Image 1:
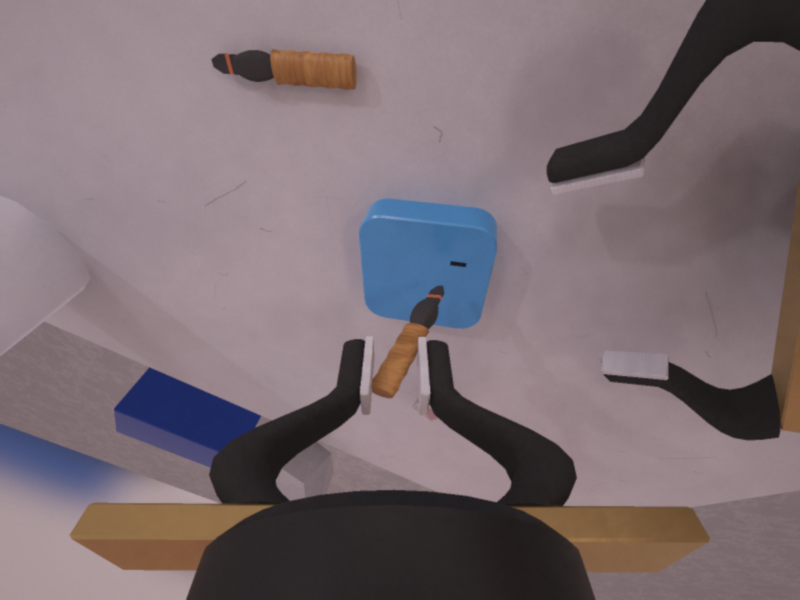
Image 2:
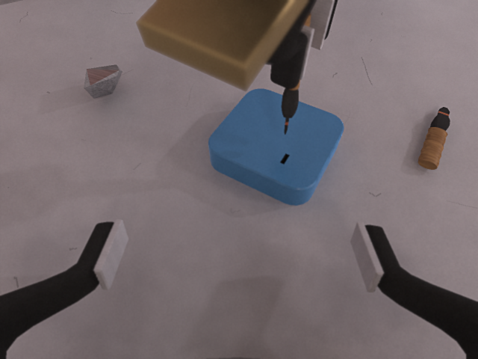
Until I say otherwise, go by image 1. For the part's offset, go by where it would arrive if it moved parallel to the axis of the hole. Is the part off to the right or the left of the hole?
It's off to the left.
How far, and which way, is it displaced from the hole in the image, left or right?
5.3 mm left
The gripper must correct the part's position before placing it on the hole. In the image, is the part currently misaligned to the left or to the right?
To the left
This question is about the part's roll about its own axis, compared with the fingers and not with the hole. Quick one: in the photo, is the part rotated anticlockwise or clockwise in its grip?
It's rotated anticlockwise in its grip.
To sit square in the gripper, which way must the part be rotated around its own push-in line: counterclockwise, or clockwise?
It must be rotated clockwise, by 23 degrees.
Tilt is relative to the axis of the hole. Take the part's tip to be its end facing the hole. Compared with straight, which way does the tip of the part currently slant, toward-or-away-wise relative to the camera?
Toward the camera
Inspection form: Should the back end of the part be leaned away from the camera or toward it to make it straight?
The back end should be leaned 6° toward the camera.
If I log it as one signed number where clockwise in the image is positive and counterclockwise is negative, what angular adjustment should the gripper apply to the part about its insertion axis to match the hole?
21°
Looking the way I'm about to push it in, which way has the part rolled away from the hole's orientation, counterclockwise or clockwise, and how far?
Counterclockwise, 21°.
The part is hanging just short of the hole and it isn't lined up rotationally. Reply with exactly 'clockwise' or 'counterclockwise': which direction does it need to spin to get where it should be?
clockwise
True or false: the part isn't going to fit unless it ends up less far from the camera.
True
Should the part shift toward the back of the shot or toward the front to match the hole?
Toward the front
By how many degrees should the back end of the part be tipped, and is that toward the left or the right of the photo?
15°, toward the right.
